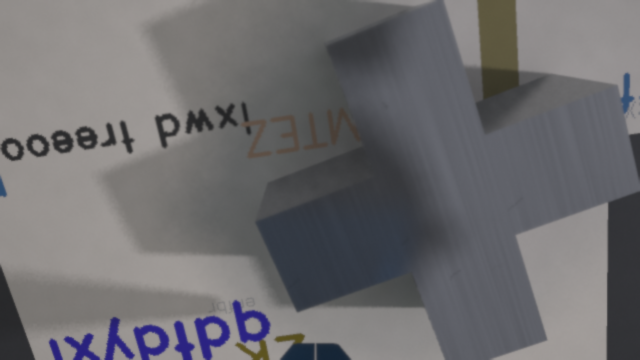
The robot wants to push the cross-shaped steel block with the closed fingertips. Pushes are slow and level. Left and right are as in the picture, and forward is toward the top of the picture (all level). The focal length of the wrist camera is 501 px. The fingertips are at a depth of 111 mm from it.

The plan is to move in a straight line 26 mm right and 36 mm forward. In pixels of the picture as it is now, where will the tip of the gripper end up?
(442, 197)

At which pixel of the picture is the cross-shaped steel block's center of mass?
(431, 186)

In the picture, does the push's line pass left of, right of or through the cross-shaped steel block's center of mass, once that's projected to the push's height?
Through it

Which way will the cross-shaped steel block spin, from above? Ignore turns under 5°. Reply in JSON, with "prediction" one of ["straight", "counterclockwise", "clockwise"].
{"prediction": "straight"}
